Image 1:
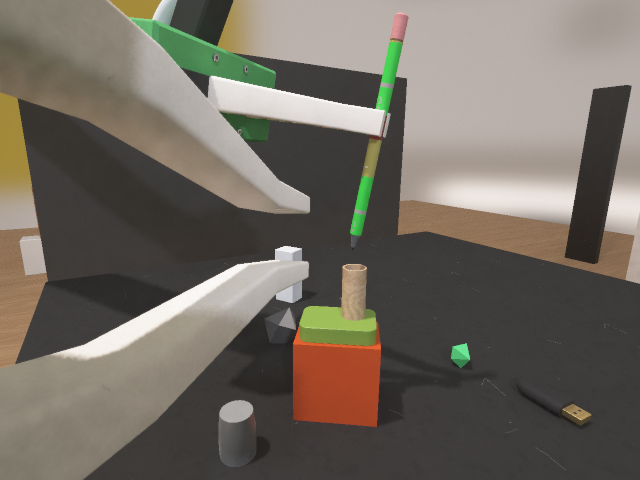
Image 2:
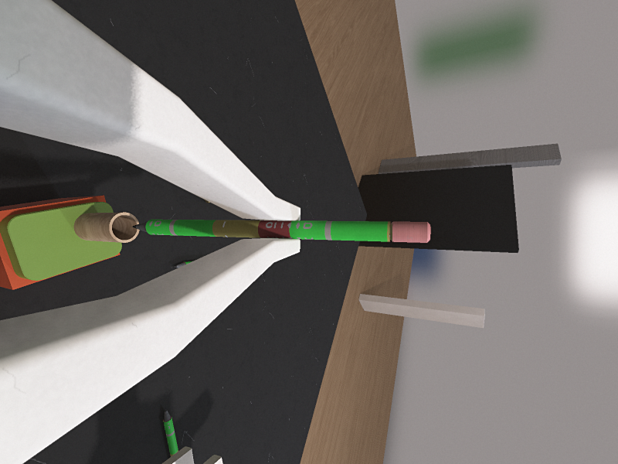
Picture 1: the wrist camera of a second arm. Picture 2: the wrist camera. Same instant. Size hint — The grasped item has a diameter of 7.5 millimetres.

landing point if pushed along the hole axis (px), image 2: [120, 226]
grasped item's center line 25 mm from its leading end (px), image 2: [173, 227]
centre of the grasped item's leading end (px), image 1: [352, 251]
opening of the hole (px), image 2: [125, 227]
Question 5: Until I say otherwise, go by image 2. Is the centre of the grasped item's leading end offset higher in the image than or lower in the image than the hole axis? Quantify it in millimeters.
1 mm higher
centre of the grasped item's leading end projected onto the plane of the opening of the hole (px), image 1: [351, 266]
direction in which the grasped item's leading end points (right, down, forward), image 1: [-0.17, 0.94, 0.29]
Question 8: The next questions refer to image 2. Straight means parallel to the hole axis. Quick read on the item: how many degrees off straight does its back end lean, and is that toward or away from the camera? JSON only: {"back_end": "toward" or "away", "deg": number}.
{"back_end": "away", "deg": 10}
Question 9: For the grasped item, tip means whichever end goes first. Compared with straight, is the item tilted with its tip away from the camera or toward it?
It's tilted with its tip toward the camera.
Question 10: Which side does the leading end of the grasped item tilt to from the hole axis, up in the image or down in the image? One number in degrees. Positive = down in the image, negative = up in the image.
0
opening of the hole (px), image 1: [354, 267]
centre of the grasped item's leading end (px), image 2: [133, 226]
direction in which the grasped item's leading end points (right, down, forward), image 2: [-0.95, -0.02, 0.31]
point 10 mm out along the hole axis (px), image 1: [355, 252]
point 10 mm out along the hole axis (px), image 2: [136, 227]
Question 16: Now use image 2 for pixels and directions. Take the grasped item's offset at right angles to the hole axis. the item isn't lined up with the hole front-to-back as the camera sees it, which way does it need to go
back, away from the camera
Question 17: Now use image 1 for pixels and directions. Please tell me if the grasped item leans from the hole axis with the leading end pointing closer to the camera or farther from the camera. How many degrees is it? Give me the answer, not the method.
3 deg farther
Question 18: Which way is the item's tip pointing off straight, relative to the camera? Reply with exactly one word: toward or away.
away
